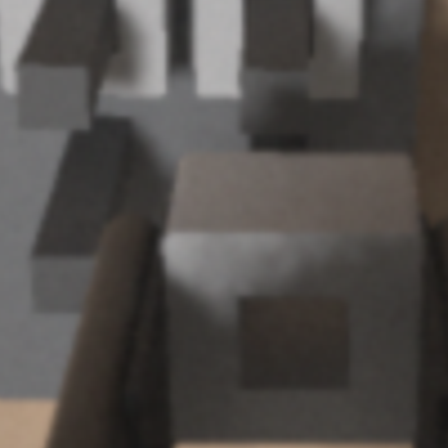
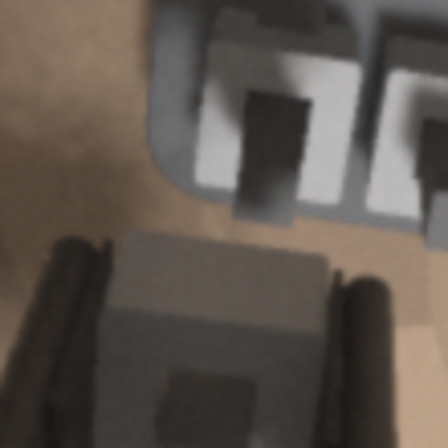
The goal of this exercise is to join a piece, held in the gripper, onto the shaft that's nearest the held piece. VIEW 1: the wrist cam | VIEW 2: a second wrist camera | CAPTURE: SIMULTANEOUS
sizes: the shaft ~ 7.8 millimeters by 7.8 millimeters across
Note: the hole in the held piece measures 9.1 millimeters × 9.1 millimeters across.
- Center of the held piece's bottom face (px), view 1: (296, 254)
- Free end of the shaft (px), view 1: (273, 102)
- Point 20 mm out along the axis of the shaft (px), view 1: (269, 188)
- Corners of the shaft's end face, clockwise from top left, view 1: (238, 70), (309, 71), (308, 134), (238, 133)
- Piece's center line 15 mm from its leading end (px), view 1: (294, 341)
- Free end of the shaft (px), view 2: (266, 195)
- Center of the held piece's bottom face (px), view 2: (218, 328)
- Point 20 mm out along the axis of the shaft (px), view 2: (255, 269)
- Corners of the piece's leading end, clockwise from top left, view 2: (123, 225), (331, 253), (305, 421), (114, 397)
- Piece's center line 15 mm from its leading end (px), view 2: (205, 411)
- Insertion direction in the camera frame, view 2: [0.01, -0.56, 0.83]
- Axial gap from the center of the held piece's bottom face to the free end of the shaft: 33.5 mm
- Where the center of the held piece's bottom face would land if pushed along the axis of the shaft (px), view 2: (242, 195)
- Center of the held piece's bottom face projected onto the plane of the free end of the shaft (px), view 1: (299, 99)
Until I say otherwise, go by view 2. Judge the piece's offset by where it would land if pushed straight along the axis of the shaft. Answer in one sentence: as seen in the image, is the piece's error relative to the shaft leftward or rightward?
Its error is leftward.
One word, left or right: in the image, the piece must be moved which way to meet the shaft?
right
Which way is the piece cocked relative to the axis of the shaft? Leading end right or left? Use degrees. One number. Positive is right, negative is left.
0
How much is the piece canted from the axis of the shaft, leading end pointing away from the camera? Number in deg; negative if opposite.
-2
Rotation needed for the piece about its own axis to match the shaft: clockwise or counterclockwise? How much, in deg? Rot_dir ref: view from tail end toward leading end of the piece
Clockwise, 1 degree
